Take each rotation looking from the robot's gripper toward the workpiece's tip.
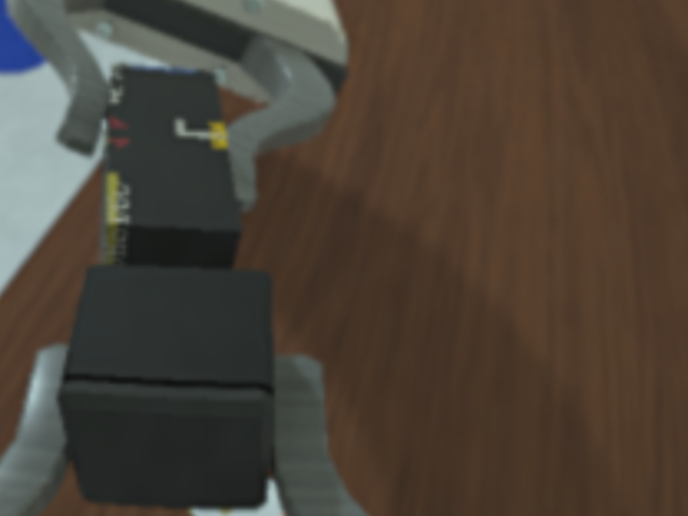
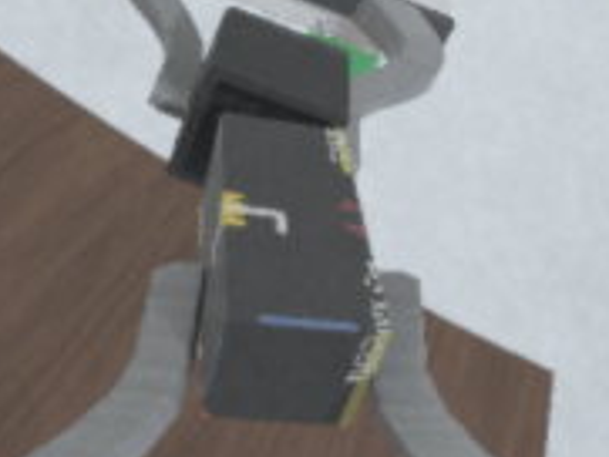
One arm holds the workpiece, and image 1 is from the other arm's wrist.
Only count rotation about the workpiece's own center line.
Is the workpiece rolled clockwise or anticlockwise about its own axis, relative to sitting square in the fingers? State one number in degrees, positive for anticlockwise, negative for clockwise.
-14
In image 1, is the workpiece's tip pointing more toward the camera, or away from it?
Toward
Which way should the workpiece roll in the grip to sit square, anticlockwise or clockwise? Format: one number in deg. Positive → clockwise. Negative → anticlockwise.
-14
